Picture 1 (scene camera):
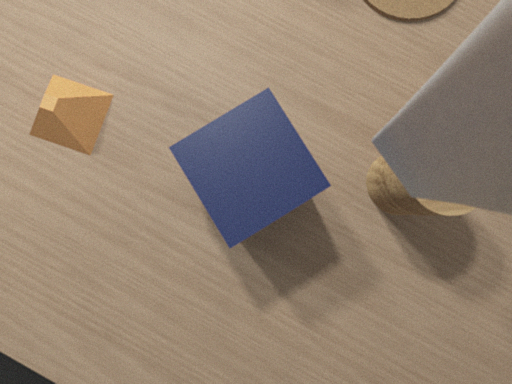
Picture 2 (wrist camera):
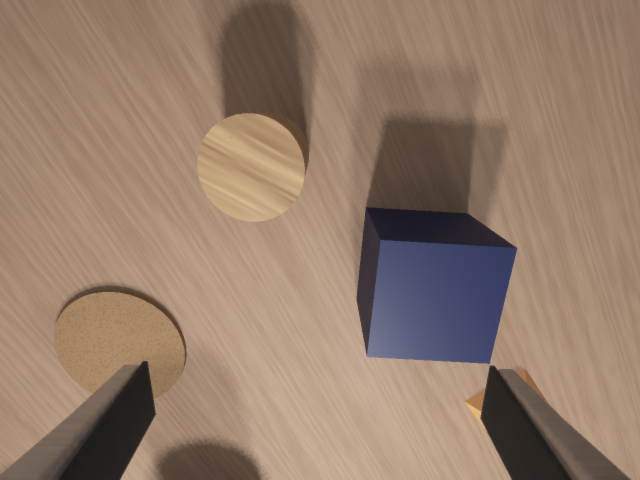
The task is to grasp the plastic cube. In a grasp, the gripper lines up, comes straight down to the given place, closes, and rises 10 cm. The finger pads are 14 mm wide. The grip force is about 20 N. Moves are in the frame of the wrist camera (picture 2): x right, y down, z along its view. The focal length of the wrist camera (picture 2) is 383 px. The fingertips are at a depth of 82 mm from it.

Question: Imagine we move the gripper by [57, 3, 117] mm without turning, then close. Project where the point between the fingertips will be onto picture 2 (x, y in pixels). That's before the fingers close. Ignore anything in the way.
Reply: [428, 307]

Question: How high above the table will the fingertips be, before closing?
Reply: 45 mm

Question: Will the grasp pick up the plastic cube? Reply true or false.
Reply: true

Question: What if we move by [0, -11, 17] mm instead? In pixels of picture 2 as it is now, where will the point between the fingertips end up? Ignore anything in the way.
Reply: [318, 322]

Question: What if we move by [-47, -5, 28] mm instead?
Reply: [155, 333]
